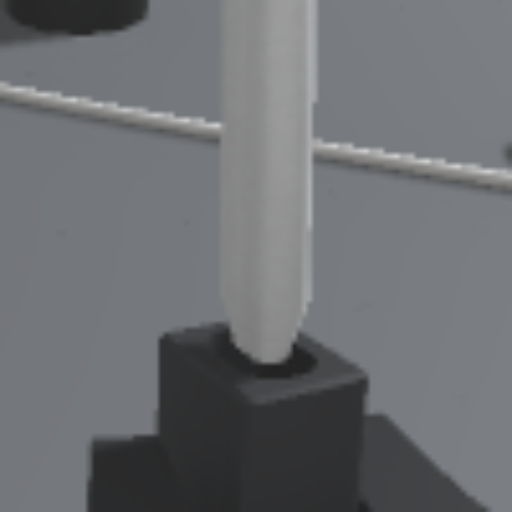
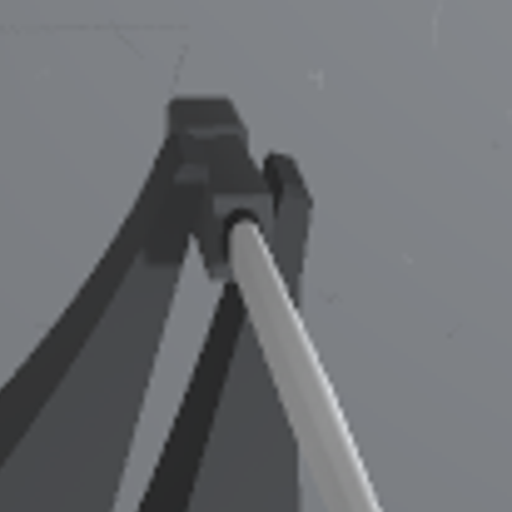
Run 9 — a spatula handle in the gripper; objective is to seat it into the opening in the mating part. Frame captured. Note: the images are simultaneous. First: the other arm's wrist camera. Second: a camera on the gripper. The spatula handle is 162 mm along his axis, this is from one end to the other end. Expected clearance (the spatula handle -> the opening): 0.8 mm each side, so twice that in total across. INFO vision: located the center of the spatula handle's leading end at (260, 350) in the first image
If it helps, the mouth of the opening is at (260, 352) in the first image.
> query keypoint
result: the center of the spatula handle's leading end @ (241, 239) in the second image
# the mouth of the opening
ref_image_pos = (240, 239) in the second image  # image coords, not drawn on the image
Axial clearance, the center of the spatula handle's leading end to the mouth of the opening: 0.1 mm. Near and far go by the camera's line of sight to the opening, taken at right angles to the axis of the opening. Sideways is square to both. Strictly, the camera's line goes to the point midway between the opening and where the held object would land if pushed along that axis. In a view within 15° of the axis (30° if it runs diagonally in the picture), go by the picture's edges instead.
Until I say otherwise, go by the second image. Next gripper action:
It's lined up and straight, so guide it straight in.
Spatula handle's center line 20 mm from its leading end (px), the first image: (266, 62)
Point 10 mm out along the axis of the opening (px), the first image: (265, 212)
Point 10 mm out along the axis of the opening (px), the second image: (250, 261)
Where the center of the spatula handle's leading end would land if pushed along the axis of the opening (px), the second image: (240, 239)
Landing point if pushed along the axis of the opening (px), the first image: (260, 352)
